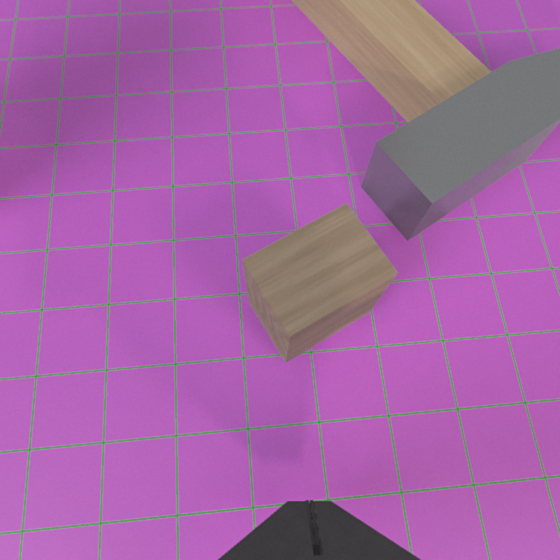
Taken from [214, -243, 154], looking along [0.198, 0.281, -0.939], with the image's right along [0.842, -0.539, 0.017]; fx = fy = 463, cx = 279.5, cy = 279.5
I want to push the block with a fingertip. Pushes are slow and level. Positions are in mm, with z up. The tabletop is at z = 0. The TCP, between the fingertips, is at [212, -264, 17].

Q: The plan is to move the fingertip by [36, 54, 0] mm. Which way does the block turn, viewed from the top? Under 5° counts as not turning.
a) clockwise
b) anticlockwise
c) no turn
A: a

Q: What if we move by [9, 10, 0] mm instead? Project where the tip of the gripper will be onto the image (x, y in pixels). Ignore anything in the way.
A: [317, 470]

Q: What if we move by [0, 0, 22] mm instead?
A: [316, 540]

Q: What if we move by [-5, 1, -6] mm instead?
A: [290, 529]

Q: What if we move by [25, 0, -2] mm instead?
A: [383, 471]

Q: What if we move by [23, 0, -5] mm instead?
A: [374, 473]

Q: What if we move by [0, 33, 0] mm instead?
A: [243, 414]
